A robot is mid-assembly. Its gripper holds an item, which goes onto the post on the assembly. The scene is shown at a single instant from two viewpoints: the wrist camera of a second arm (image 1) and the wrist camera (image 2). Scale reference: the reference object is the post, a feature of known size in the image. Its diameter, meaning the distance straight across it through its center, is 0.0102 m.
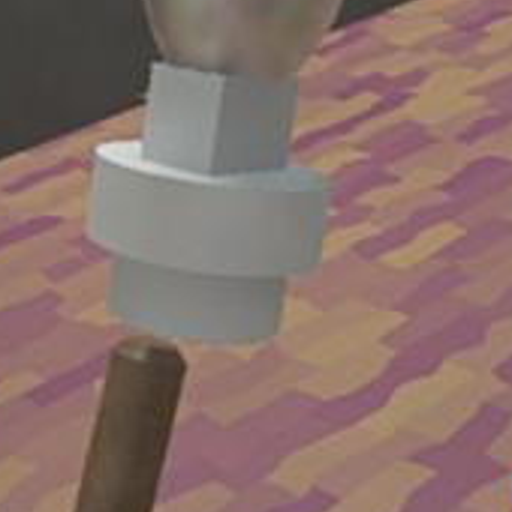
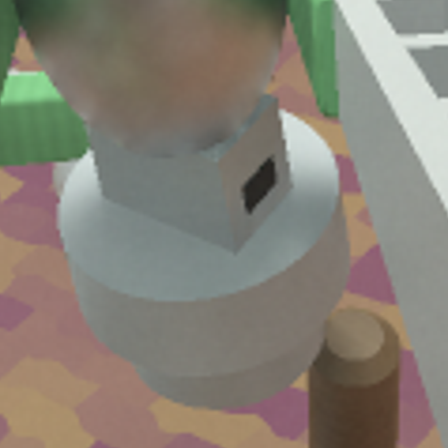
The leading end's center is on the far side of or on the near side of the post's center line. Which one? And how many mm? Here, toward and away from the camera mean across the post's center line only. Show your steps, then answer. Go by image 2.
Image 2: leading end at [226, 328], post at [353, 335]
Image 1: leading end at [192, 318], post at [153, 341]
Let g be the gap along the axis, d the offset away from image 2's camera, and s the offset to the right in image 2
s ≈ -13.6 mm
In image 2 it looks 0.0 mm out along the axis: 0.6 g + 0.8 d + 0.05 s = 0.0
In image 1 it looks 3.8 mm out along the axis: 0.98 g + 0.18 s = 3.8
Solving: g = 6.4 mm, d = -3.9 mm
So: 3.9 mm to the near side
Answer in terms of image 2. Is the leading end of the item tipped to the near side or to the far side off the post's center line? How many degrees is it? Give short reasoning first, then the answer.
If it were straight, the item would be seen about 37° from end-on
It's seen about 43° from end-on
Its rear end leans 43 - 37 = 6° to the far side, so its leading end points to the near side
So: 6 degrees to the near side
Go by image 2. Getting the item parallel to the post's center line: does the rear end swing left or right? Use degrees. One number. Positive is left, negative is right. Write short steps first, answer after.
Leading end at [226, 328]
30 mm back along its center line: [179, 108]
If it were straight, that would be at [214, 127]
The difference has a component of 35.8 px left
At about 10.44 px/mm, that's 35.8 / 10.44 = 3.4 mm
Its rear end leans asin(3.4 / 30) = 7° that way, so its leading end points right
So: -7
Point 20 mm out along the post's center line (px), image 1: [189, 194]
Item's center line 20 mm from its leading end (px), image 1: [216, 157]
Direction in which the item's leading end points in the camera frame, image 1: [-0.14, 0.98, 0.15]
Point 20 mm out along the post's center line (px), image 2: [354, 210]
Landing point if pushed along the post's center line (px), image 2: [228, 366]
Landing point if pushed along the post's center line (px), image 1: [180, 368]
